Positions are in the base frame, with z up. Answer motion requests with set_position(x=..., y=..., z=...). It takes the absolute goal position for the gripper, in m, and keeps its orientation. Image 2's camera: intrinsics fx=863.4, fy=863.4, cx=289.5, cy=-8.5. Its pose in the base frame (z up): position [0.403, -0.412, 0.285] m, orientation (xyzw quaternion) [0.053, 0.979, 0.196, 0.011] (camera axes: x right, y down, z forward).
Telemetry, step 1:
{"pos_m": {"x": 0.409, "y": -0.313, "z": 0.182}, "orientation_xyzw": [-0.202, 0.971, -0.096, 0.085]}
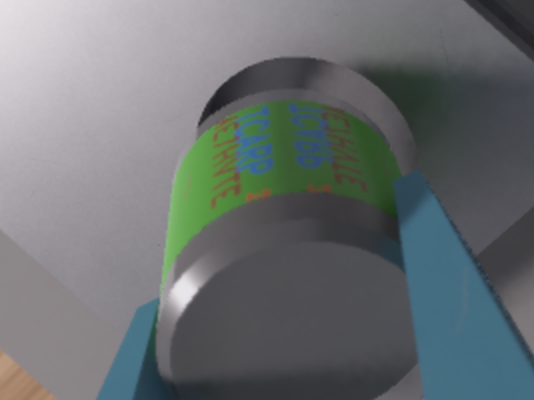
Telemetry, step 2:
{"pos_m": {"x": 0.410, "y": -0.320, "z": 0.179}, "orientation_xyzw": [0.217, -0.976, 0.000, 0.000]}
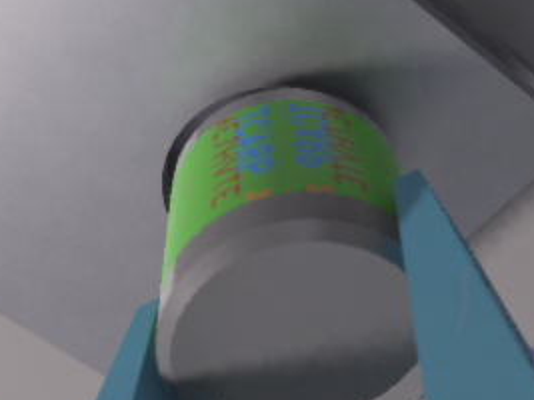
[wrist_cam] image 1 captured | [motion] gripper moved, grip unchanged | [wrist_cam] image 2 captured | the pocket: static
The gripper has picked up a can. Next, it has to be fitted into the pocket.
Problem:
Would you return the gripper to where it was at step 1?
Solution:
set_position(x=0.409, y=-0.313, z=0.182)
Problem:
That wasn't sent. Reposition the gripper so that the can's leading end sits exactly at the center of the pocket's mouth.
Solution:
set_position(x=0.412, y=-0.316, z=0.175)
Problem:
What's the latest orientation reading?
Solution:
[0.217, -0.976, 0.000, 0.000]
